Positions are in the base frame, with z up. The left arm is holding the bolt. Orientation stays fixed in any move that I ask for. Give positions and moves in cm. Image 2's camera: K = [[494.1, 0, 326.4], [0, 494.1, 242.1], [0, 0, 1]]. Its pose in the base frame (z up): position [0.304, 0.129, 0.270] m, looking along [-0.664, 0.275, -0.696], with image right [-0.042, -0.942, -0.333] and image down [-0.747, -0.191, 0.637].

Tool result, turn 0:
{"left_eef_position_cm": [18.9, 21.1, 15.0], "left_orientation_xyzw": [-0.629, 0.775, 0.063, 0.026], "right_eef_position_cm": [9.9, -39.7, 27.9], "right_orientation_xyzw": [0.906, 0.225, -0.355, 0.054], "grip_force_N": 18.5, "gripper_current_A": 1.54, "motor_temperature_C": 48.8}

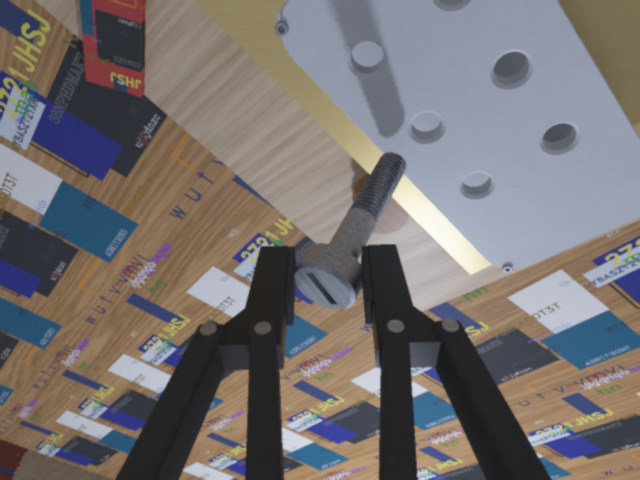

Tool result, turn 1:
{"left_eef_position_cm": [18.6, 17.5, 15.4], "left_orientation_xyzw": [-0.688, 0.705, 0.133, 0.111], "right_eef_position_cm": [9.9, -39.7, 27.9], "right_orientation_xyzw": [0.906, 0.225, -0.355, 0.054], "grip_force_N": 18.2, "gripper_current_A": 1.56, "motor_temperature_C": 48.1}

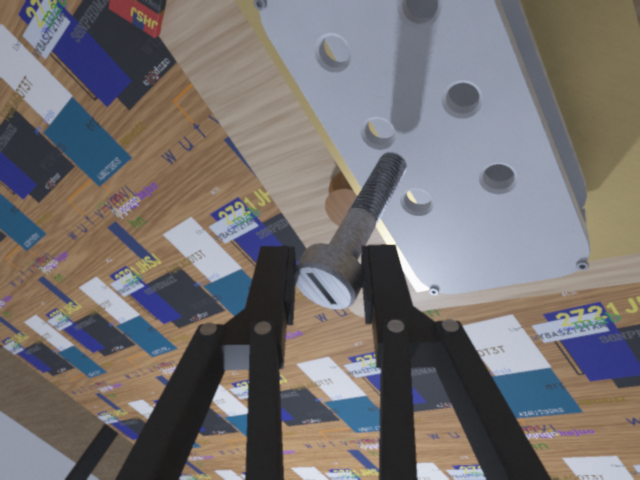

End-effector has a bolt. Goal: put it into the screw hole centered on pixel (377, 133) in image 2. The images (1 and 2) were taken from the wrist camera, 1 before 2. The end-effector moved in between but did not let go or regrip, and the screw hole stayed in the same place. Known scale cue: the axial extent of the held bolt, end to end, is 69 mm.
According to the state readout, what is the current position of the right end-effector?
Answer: [9.9, -39.7, 27.9]
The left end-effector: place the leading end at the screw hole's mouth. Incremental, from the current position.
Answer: [0.7, 0.9, -1.0]
